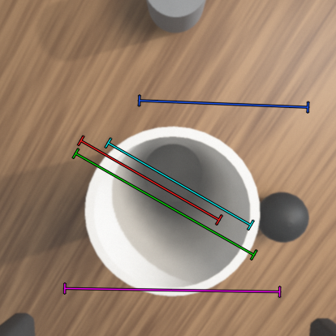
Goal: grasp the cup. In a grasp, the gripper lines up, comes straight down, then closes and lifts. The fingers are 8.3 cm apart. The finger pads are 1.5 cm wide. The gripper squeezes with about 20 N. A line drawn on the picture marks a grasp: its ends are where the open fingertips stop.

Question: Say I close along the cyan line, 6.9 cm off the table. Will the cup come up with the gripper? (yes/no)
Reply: yes
